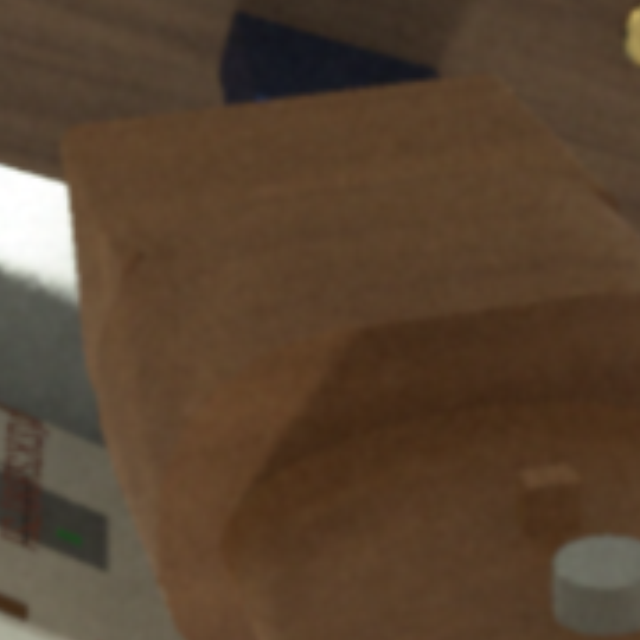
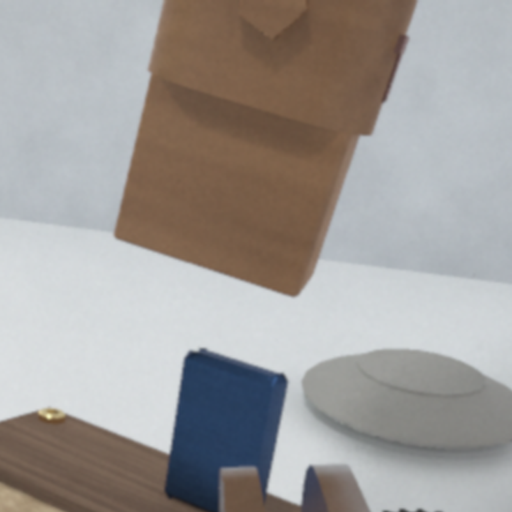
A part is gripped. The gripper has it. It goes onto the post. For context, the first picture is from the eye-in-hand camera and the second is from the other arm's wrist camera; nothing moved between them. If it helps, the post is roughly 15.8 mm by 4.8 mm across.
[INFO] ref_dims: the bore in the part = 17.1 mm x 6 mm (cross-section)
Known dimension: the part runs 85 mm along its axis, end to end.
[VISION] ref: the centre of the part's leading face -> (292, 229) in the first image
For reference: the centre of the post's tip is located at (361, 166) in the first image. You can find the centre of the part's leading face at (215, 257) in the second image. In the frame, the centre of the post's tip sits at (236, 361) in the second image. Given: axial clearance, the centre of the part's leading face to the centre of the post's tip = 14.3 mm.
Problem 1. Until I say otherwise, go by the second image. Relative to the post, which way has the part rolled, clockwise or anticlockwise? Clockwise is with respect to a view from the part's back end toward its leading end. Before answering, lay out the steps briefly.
Across its leading end, its midline runs from (127, 228) to (305, 287)
Matched to the post, that would run from (142, 225) to (294, 292)
So it's rolled about 21° anticlockwise
Answer: anticlockwise
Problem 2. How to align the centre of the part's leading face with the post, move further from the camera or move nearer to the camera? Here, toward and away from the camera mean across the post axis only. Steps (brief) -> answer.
The second image: leading end at (215, 257), post at (236, 361)
The first image: leading end at (292, 229), post at (361, 166)
Let g be the gap along the axis, d the offset away from the second image's camera, and s the offset to the right in the second image
s ≈ -5.6 mm
In the second image it looks 14.3 mm out along the axis: 0.96 g + 0.27 d + 0.01 s = 14.3
In the first image it looks 2.0 mm out along the axis: 0.31 g - 0.94 d + 0.11 s = 2.0
Solving: g = 14.4 mm, d = 2.0 mm
Answer: nearer
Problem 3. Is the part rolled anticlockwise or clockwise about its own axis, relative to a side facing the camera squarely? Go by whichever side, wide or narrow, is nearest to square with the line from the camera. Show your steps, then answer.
Across its leading end, its midline runs from (127, 228) to (305, 287)
Square to the camera, that would run from (124, 231) to (306, 283)
So it's rolled about 9° clockwise
Answer: clockwise
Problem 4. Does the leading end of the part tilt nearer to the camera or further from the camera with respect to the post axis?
further
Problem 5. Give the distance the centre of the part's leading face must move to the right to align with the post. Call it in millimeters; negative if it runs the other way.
5.6
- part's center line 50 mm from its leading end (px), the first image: (529, 599)
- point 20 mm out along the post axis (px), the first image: (397, 267)
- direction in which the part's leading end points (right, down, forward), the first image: [-0.24, -0.54, 0.81]
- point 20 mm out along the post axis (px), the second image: (260, 225)
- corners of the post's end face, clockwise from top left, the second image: (185, 350), (202, 346), (289, 373), (273, 378)
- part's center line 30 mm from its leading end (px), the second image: (278, 36)
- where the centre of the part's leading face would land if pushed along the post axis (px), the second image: (200, 352)
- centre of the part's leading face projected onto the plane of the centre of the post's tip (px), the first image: (274, 159)
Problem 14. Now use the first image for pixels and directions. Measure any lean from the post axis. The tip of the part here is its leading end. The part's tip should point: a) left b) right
b
